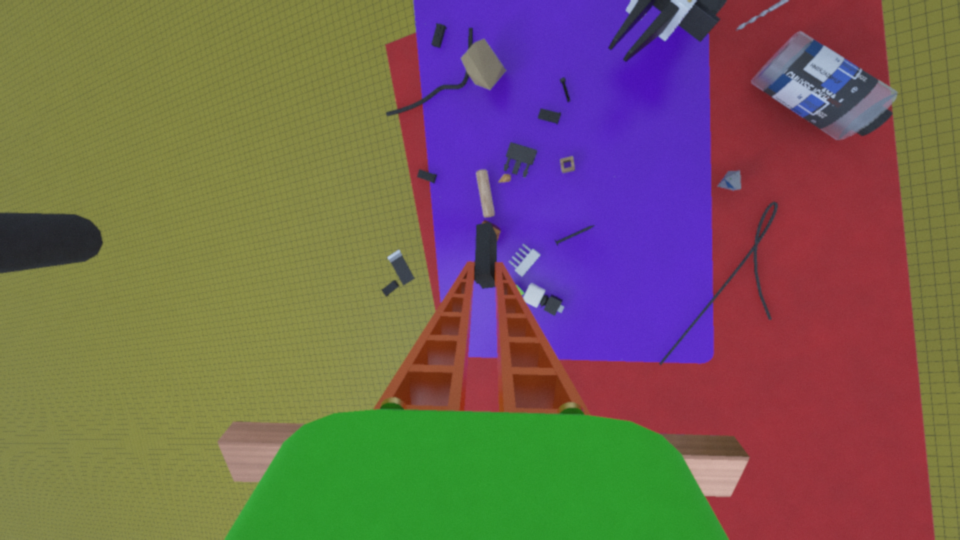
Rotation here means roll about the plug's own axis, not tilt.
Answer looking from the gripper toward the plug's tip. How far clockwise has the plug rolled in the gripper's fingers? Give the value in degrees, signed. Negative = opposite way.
-18
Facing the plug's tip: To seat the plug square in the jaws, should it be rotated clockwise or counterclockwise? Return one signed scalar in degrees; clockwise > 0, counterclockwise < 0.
-18
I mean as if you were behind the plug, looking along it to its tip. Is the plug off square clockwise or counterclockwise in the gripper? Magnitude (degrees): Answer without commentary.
Counterclockwise, 18 degrees
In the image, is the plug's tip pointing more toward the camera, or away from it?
Away
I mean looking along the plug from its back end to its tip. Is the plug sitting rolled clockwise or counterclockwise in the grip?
Counterclockwise
